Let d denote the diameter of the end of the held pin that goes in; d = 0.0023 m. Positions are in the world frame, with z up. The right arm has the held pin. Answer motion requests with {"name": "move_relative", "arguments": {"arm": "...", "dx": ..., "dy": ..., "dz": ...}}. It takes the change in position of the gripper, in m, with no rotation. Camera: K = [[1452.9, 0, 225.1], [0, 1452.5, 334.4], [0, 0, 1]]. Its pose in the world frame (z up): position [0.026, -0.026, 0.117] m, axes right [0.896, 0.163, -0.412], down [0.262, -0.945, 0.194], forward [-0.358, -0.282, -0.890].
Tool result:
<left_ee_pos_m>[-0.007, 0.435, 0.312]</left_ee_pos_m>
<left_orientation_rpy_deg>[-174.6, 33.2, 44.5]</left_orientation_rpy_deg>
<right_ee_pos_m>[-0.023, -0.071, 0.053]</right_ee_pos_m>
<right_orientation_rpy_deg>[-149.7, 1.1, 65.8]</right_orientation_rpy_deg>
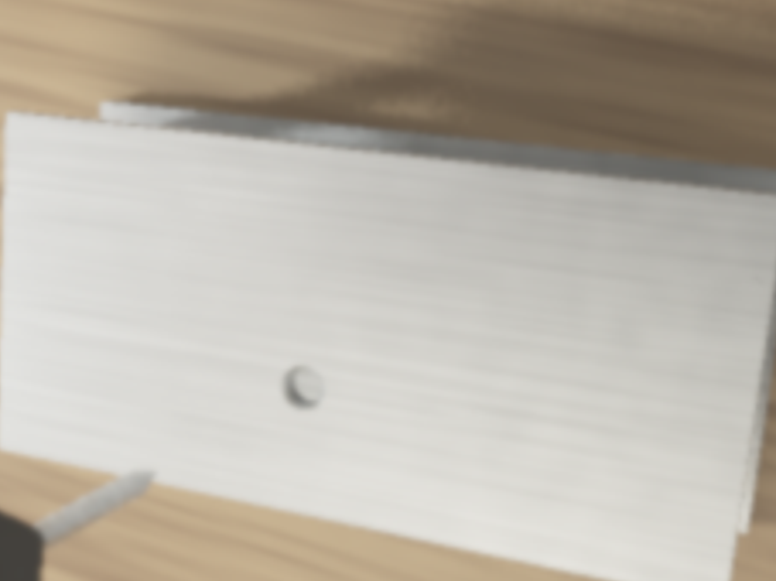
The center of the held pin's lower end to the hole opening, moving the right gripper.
{"name": "move_relative", "arguments": {"arm": "right", "dx": 0.000, "dy": 0.000, "dz": -0.034}}
